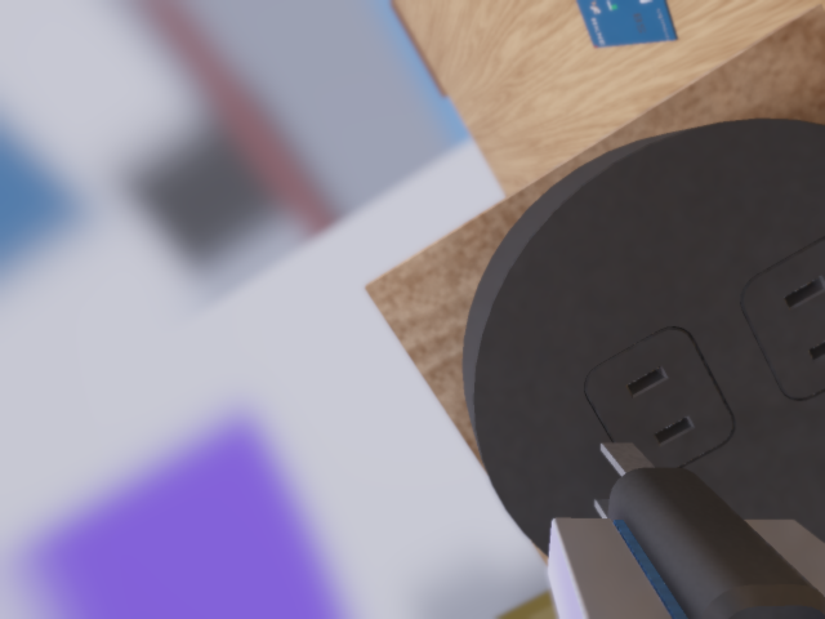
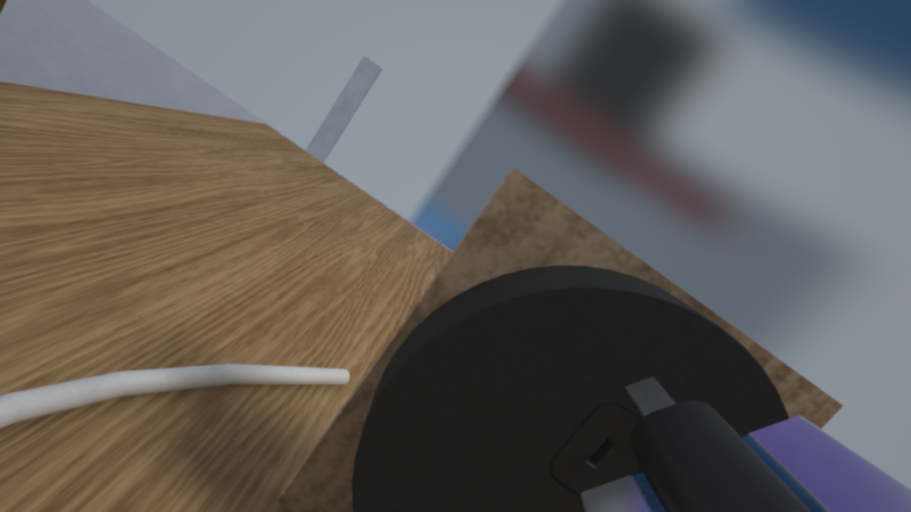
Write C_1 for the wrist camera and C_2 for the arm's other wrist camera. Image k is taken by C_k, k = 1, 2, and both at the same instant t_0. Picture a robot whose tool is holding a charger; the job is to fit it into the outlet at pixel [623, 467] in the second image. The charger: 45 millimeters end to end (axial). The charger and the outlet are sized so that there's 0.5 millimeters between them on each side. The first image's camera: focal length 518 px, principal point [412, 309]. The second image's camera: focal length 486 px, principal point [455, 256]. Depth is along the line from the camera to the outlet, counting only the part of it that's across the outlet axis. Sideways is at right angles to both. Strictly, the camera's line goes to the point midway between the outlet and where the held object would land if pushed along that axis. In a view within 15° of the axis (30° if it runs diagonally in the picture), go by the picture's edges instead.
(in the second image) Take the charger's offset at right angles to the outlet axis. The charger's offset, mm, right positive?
12 mm
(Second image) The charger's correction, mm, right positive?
-12 mm
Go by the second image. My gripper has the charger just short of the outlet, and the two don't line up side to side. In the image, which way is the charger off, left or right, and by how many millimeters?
Right, 12 mm
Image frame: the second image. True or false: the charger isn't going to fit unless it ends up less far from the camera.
False
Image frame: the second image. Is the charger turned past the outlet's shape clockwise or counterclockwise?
clockwise
